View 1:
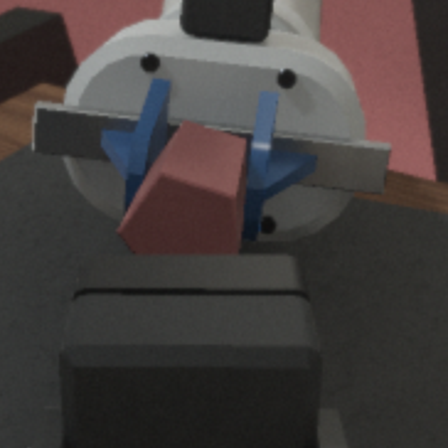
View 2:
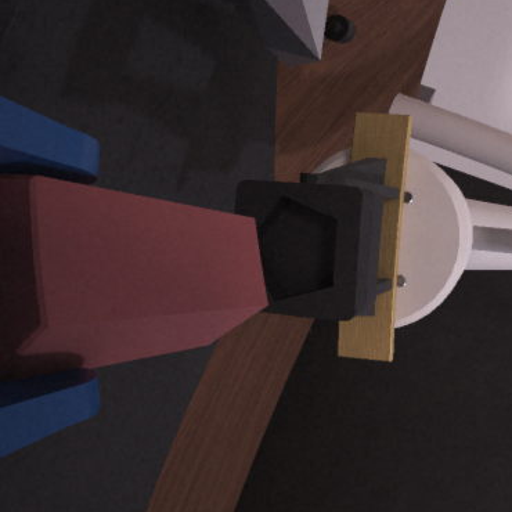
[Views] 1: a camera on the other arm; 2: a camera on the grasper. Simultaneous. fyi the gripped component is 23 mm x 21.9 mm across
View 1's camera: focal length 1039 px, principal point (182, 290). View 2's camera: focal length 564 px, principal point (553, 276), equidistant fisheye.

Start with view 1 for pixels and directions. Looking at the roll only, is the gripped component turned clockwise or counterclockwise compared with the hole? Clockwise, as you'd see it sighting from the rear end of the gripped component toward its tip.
Counterclockwise
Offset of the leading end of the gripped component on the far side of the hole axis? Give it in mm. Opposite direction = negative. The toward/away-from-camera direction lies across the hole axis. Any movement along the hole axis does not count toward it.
-1
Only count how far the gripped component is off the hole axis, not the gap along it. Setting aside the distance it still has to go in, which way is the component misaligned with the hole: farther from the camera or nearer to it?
Nearer
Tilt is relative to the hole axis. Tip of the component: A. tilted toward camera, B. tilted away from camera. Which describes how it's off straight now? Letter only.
A
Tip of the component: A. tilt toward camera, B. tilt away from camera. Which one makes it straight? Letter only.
B
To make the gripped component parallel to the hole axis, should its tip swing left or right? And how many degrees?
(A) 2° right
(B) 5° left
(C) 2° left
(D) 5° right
D
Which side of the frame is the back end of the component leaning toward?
Right
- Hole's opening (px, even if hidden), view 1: (190, 355)
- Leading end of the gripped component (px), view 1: (181, 234)
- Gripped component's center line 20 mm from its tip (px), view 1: (191, 203)
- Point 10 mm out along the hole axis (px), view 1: (190, 322)
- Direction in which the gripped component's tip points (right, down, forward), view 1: [-0.10, 0.36, -0.93]
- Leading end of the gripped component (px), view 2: (215, 273)
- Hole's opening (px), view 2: (292, 249)
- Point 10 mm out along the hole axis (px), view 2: (277, 251)
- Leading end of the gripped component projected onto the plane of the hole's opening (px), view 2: (295, 257)
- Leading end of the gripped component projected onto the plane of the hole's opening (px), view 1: (178, 349)
